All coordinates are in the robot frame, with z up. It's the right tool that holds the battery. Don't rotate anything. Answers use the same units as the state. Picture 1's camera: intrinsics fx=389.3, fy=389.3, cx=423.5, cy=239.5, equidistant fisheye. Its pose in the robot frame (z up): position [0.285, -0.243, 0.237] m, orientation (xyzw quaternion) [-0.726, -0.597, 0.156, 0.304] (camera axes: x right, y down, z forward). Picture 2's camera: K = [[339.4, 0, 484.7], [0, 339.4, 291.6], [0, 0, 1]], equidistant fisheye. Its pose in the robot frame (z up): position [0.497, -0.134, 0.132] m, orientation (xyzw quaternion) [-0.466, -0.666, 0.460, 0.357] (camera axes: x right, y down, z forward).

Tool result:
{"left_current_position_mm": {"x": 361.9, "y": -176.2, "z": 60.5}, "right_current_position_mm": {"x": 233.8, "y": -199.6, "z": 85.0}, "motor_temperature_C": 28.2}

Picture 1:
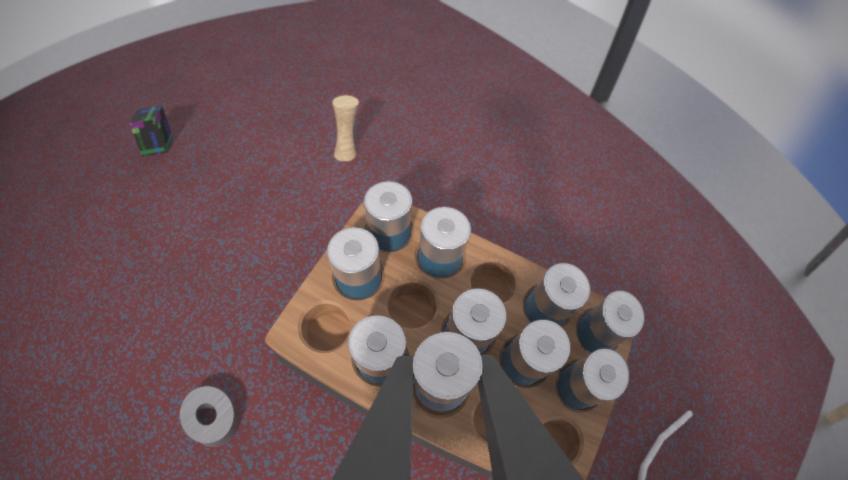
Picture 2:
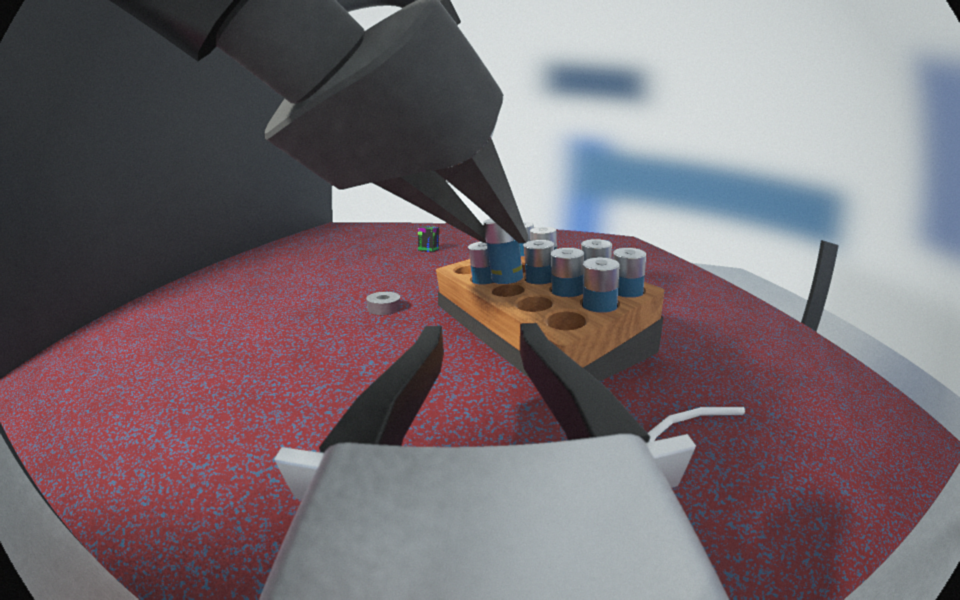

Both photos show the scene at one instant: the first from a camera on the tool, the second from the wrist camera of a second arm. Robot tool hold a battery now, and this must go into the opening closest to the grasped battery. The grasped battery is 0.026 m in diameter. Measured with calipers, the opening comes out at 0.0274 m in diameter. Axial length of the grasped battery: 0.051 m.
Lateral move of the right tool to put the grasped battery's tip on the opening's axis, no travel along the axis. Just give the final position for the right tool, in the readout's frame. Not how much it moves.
{"x": 234.3, "y": -199.9, "z": 84.9}
